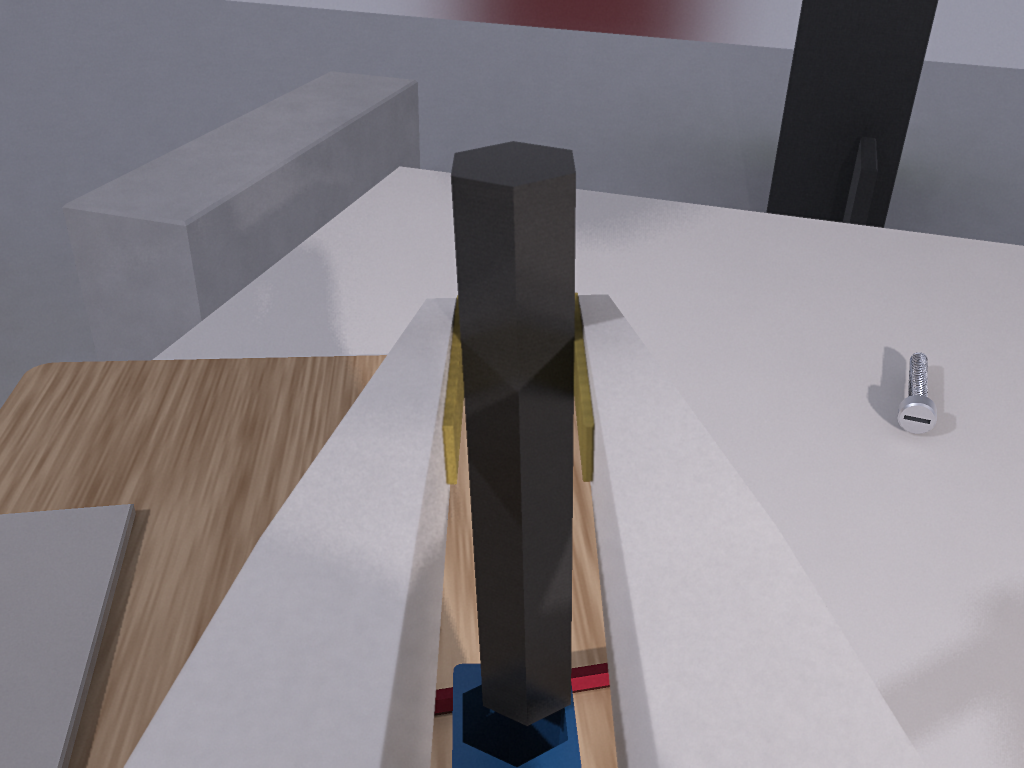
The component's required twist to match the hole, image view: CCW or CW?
CCW
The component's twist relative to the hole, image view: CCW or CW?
CW
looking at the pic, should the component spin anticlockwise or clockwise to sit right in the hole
anticlockwise
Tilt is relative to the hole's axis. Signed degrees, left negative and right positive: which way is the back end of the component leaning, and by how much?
-2.8°
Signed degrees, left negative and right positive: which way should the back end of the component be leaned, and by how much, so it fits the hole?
+2.8°
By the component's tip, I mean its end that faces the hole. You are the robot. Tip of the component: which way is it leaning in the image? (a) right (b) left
a
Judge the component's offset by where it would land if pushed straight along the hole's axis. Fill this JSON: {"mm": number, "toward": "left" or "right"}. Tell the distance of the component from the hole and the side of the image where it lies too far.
{"mm": 2, "toward": "right"}
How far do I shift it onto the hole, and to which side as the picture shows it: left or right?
2 mm to the left
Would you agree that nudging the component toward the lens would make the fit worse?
No
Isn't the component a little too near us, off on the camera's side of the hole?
No
